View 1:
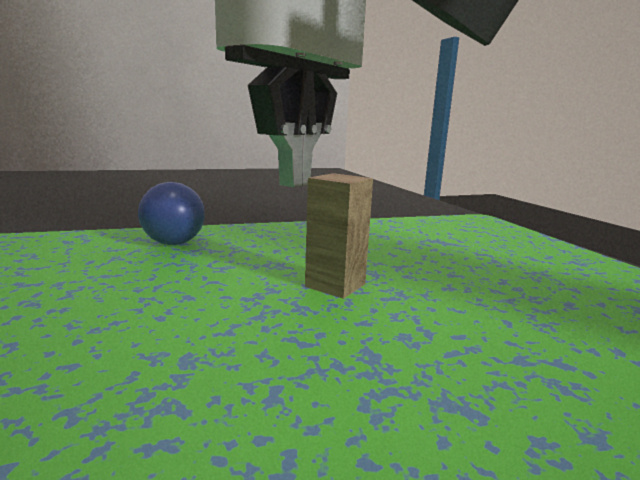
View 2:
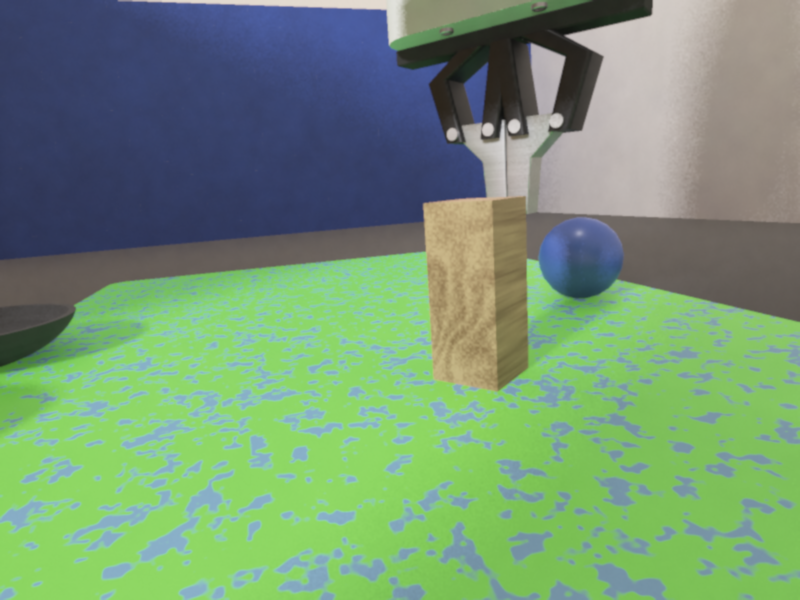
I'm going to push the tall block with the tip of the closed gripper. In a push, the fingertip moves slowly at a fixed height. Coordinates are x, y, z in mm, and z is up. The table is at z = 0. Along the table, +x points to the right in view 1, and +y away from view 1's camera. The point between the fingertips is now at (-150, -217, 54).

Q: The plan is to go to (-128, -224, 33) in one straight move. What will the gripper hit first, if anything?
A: The tall block
